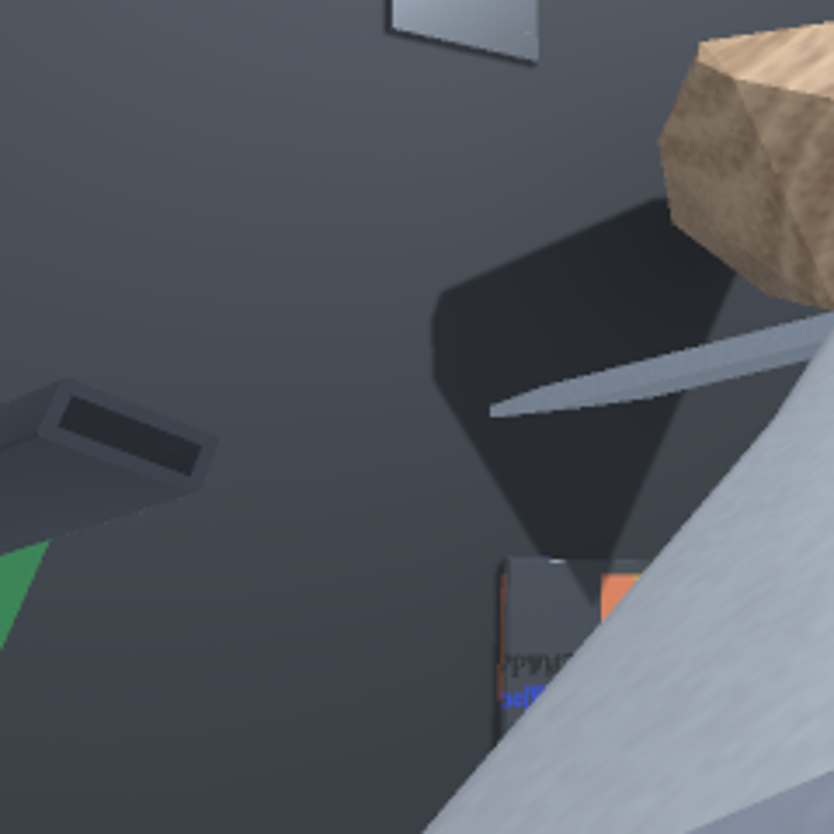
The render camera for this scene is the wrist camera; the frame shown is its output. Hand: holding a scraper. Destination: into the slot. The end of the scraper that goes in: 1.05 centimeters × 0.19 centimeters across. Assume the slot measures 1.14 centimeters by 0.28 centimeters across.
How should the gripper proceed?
Tilt the scraper's back end 3° away from the camera, pivoting on its tip. Turn it 27° clockwise, as seen from its back end. Move the scraper 8 mm up in the image and 21 mm toward the camera. Then slide it straight in.
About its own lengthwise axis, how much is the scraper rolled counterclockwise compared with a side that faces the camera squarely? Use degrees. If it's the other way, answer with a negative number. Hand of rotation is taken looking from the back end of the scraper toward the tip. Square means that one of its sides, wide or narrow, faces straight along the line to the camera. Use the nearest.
-7
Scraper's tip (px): (541, 406)
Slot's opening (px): (132, 436)
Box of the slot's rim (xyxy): [57, 395, 202, 476]
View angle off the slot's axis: 28°
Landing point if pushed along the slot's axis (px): (385, 454)
